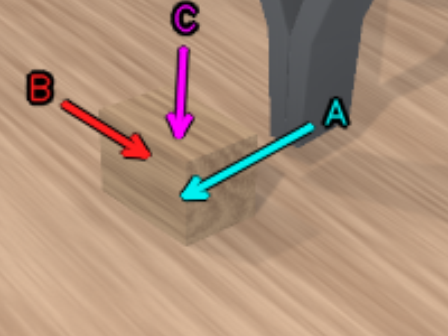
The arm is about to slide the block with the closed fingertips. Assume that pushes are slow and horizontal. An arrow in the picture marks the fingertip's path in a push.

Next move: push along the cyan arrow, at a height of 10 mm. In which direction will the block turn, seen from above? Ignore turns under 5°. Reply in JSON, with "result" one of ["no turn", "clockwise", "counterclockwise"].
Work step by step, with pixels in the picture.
The push goes from (310, 127) to (185, 196).
In the picture, it goes mostly left.
The center of mass is at (177, 163).
The push's line passes below the center of mass.
Pushing left, below the center of mass, turns it clockwise.
Answer: {"result": "clockwise"}
